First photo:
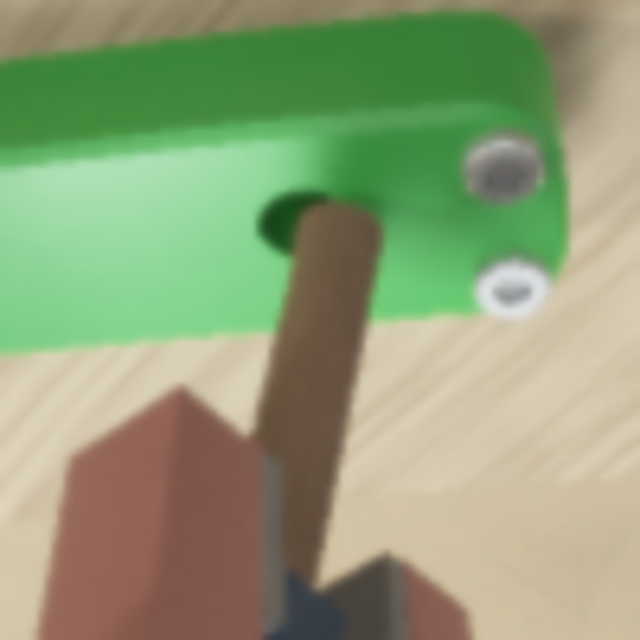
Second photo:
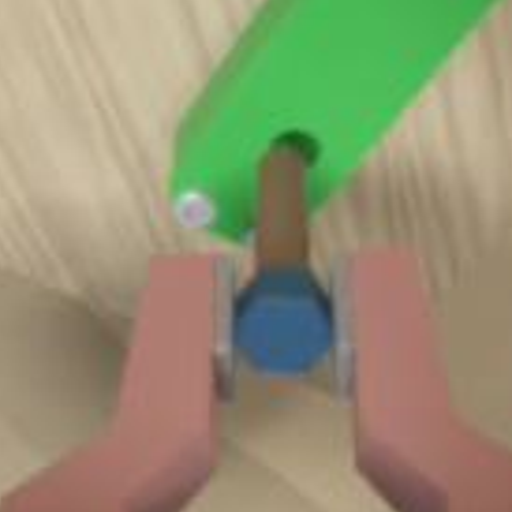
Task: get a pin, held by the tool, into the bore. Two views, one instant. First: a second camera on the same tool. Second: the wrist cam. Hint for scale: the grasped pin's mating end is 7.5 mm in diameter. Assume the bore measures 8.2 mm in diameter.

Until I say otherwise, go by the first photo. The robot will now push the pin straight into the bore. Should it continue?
Not yet. Swing the pin's rear end 9 degrees to the right and 8 degrees nearer to the camera, pivoting on its tip. Move the pin 3 mm to the left. Then guide it straight in.
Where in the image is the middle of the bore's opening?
(302, 225)
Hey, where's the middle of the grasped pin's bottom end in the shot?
(342, 232)
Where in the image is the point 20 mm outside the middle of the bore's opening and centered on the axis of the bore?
(297, 393)
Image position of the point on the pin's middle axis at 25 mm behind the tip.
(290, 473)
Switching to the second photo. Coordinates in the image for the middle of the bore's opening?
(294, 150)
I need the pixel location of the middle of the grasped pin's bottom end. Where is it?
(280, 168)
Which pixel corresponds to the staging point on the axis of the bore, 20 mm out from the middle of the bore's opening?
(297, 239)
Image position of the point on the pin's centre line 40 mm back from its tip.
(283, 320)
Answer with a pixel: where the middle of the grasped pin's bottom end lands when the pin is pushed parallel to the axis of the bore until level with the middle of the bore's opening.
(280, 164)
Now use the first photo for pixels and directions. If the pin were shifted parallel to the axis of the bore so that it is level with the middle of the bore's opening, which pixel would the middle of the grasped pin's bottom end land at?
(342, 225)
